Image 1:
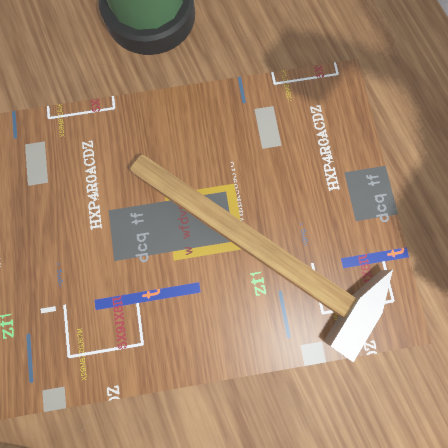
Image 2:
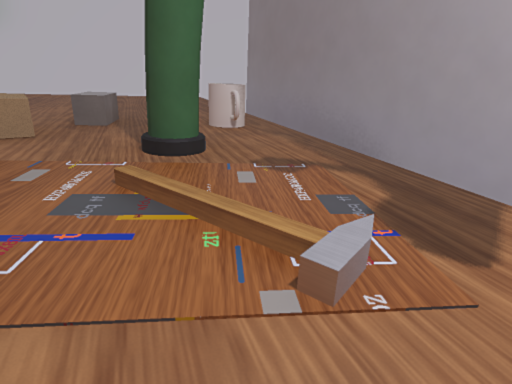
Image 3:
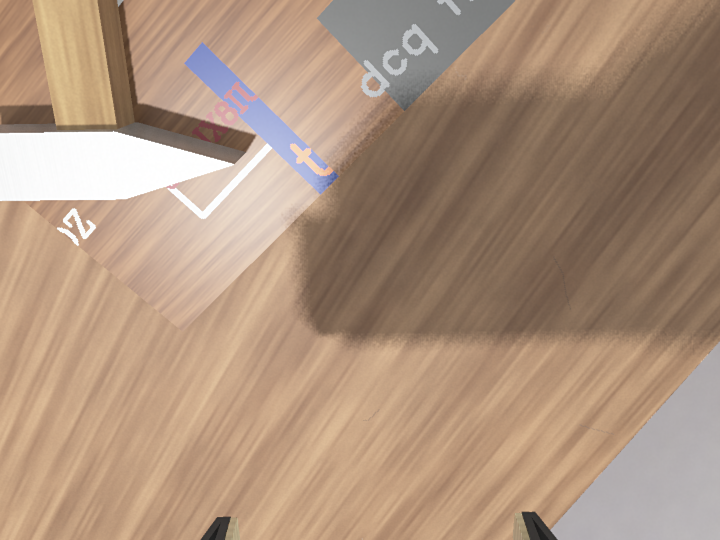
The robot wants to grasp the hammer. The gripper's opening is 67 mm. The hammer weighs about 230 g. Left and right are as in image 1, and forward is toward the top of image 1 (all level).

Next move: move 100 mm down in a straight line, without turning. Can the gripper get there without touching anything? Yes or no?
No
